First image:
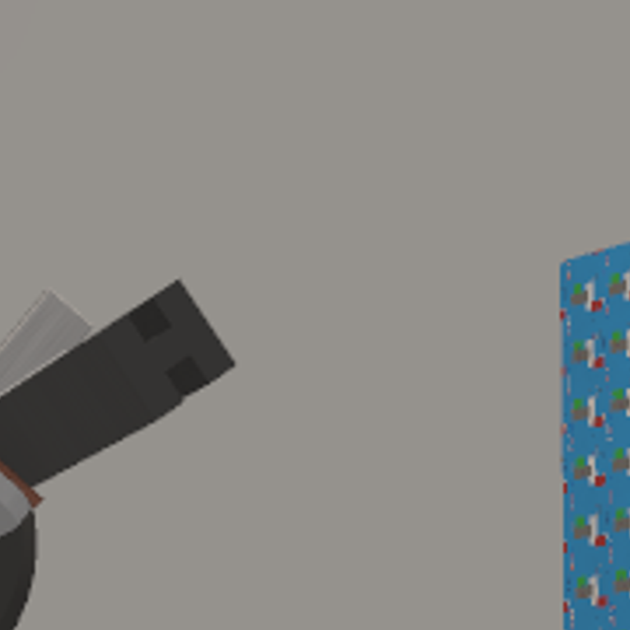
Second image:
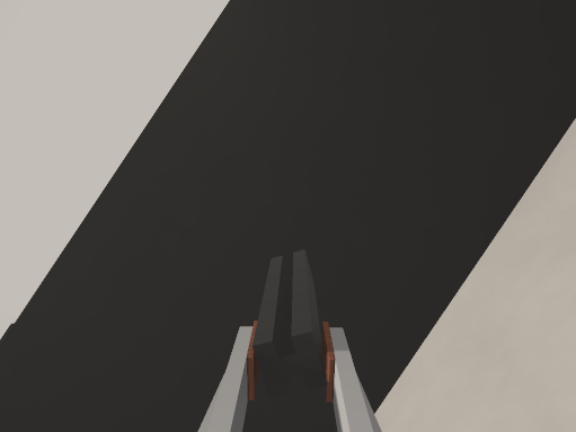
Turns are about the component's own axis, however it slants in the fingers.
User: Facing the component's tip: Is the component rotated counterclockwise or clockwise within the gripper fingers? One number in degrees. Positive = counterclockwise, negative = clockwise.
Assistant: -15.8
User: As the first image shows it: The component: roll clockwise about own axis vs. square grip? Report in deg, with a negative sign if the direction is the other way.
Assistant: 15.8
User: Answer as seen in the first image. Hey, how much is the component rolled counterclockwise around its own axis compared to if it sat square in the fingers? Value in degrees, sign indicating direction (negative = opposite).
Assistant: -15.8
